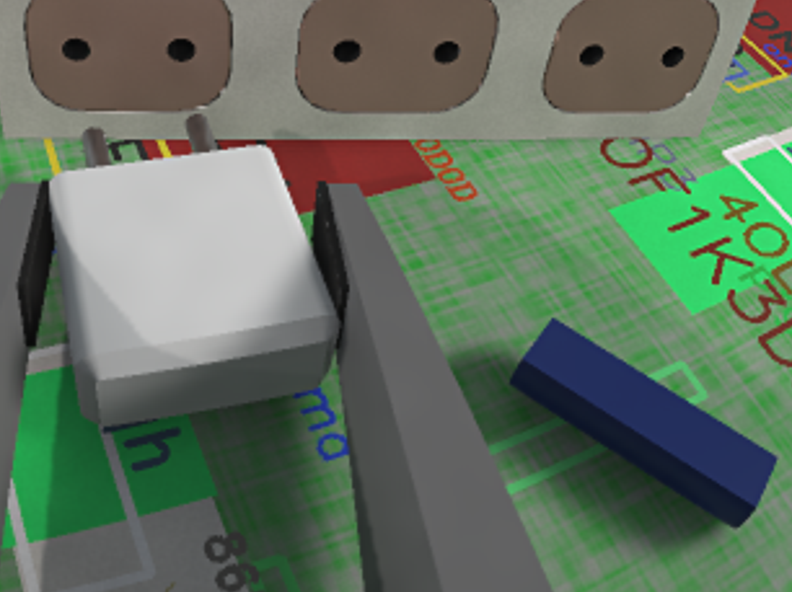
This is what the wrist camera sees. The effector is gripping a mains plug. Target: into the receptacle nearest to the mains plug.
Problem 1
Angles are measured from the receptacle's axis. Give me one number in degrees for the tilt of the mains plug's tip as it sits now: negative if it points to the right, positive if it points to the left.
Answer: +12°
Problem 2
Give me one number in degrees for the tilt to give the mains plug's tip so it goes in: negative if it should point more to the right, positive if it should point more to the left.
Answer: -12°
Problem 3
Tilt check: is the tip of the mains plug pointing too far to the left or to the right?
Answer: left
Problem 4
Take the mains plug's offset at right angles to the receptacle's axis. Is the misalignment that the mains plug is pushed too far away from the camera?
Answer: Yes
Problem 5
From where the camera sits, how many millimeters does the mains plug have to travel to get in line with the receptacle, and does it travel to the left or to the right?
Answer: 3.9 mm, to the left
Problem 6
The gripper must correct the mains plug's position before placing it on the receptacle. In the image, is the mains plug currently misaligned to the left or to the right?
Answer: To the right
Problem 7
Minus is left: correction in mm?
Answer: -3.9 mm
